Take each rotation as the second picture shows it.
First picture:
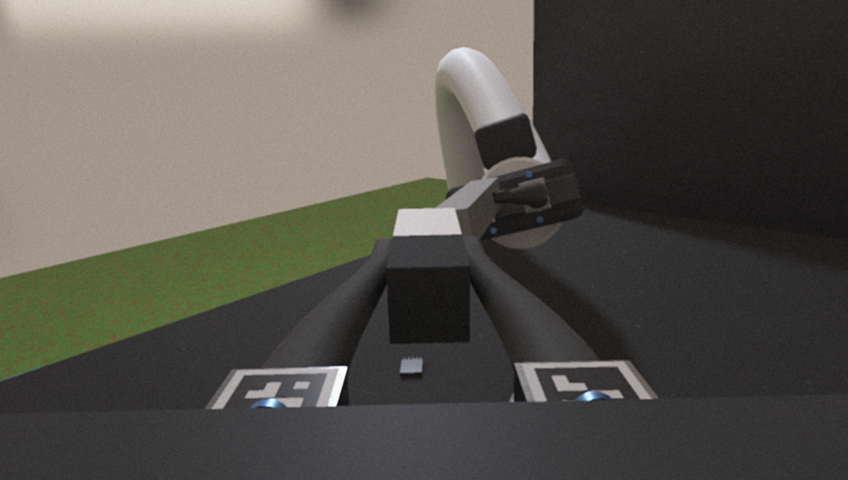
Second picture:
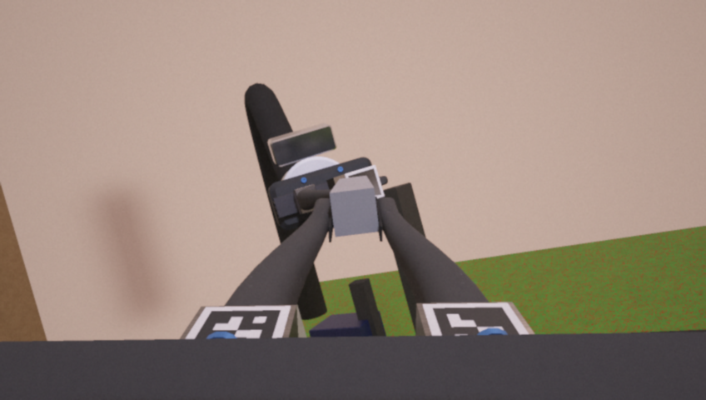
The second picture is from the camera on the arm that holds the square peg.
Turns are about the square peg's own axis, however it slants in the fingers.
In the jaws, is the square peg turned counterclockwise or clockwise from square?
counterclockwise
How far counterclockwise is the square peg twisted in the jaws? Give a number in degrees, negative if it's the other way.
+6
